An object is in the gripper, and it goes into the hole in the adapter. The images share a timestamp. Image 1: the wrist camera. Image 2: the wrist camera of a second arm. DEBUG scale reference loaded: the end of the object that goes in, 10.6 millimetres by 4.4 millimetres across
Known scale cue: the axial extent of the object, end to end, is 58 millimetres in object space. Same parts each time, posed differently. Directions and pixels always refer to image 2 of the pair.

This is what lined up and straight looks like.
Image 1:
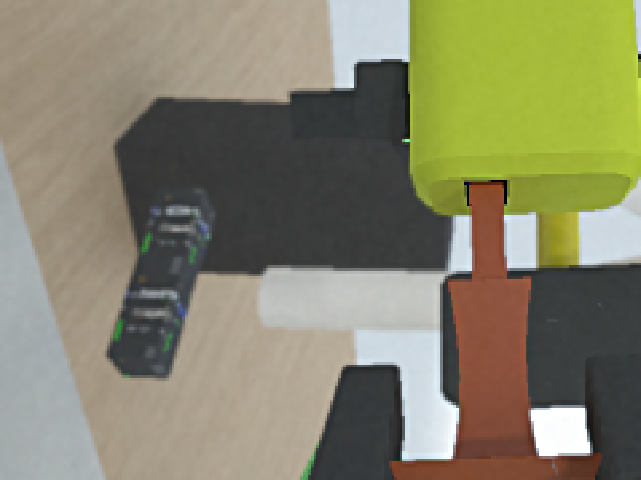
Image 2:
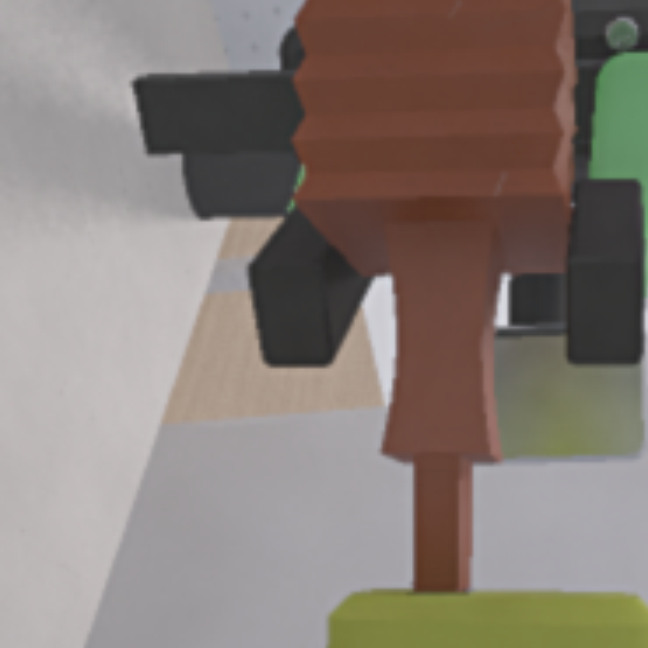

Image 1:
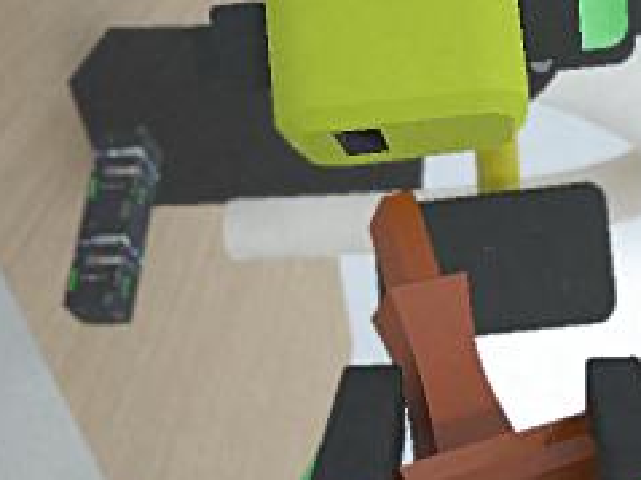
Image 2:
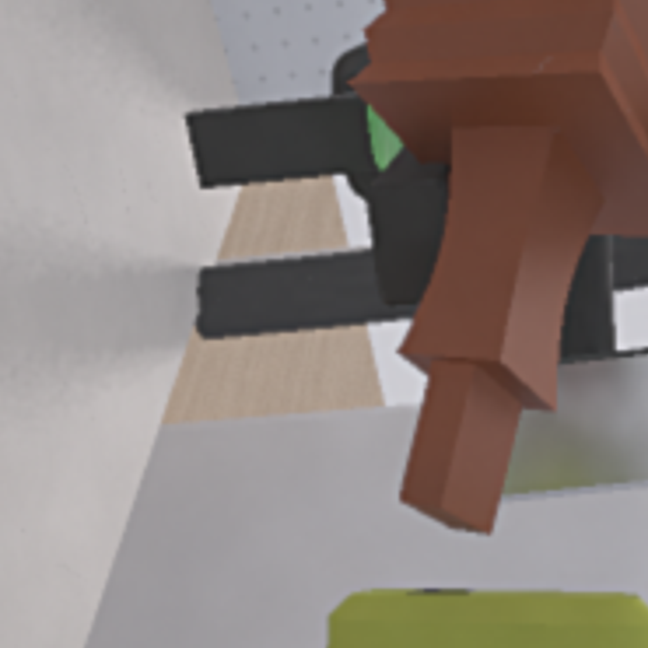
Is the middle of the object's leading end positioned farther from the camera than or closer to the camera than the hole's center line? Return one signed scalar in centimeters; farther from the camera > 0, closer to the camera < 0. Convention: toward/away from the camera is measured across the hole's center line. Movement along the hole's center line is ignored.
-1.0
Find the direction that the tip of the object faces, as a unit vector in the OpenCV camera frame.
[-0.23, 0.97, -0.11]
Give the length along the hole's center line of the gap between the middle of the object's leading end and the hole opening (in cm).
0.7 cm

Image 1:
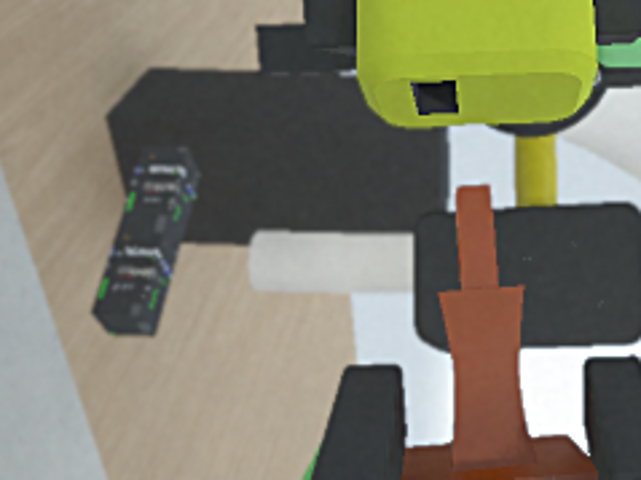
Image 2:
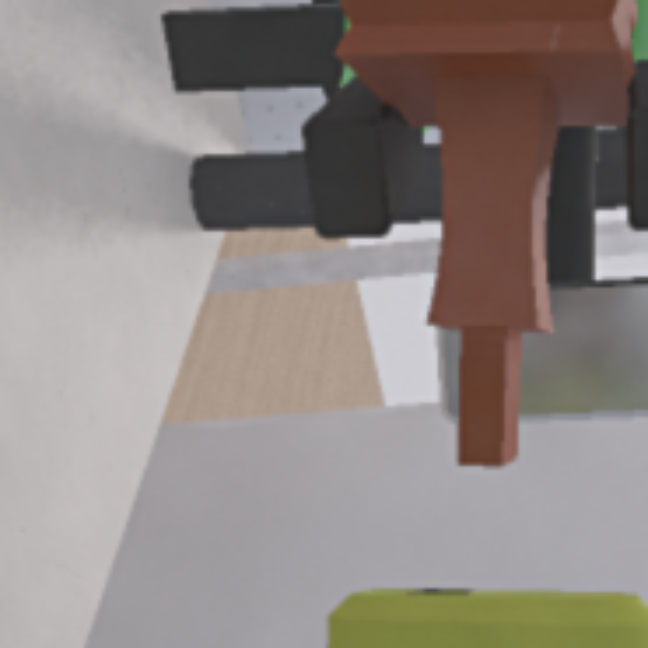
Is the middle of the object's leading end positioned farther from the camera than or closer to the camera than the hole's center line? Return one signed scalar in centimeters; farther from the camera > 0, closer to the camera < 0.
0.0
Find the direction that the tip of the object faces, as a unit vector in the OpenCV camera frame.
[-0.03, 0.98, 0.17]
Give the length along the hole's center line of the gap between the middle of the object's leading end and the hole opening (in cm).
1.3 cm

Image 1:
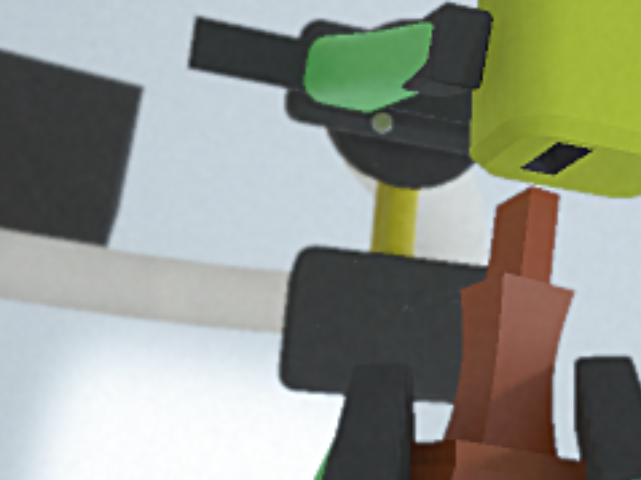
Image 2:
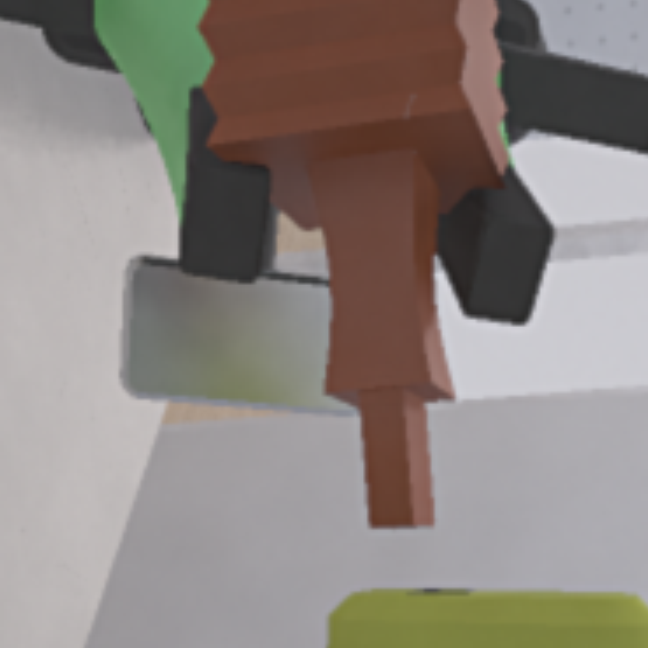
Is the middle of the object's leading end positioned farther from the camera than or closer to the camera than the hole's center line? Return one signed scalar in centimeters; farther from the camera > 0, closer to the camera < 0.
0.0
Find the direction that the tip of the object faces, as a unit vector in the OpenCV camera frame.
[0.08, 1.00, 0.02]
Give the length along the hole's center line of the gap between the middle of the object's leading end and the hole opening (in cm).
0.6 cm
